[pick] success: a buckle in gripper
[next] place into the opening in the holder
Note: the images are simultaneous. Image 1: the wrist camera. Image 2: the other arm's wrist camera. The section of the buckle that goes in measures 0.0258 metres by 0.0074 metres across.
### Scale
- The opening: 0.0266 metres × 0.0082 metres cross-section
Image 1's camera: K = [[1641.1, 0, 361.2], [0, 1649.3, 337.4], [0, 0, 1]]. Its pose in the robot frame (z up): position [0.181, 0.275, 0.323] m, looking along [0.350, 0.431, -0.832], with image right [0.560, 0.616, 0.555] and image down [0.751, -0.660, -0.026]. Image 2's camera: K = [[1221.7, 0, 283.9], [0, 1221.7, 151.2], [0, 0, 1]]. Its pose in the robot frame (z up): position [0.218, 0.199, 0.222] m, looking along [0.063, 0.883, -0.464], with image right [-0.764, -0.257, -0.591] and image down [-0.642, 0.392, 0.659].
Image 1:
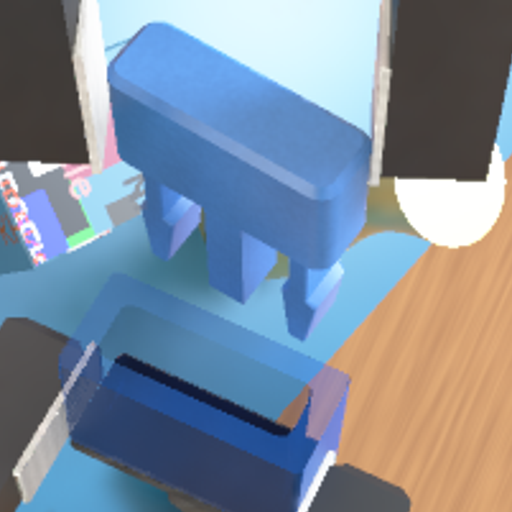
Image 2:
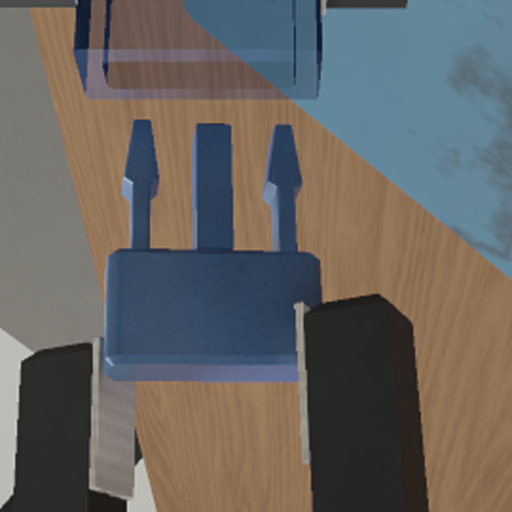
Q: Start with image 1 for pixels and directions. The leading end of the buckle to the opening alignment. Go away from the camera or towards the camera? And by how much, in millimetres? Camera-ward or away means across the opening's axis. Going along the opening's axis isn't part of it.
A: towards, 12 mm
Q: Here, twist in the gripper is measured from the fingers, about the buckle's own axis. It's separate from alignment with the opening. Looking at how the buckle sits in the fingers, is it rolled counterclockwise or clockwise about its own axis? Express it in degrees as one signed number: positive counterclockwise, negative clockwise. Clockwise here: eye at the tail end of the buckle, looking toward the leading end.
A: -31
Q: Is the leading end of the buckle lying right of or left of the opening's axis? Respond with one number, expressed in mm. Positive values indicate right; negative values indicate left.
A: 4
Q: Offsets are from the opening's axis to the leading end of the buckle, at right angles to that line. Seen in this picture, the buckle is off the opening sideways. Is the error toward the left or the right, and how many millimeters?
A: Toward the right, 4 mm
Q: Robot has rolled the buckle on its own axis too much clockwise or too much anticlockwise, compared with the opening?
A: clockwise
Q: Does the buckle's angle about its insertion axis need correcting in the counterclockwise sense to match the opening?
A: Yes.
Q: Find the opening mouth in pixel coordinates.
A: (204, 370)
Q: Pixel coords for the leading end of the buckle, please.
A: (243, 275)
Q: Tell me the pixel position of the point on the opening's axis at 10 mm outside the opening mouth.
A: (205, 330)
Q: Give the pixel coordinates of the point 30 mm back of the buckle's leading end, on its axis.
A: (238, 137)
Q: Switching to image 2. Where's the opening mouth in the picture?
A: (200, 75)
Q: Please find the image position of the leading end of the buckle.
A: (211, 133)
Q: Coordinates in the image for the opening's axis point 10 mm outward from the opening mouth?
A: (198, 141)
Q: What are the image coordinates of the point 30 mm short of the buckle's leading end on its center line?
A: (213, 328)
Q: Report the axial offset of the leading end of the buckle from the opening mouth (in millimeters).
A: 3 mm
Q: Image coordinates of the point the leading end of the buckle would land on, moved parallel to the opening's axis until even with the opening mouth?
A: (211, 114)
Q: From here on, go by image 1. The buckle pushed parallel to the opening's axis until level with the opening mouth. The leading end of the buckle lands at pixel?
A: (242, 287)
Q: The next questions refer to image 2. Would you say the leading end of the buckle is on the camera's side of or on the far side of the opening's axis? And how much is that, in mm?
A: far side, 13 mm
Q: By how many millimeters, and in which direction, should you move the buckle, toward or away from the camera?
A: 13 mm toward the camera
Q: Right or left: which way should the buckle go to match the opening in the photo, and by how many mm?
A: Left, 2 mm
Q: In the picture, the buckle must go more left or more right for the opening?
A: More left
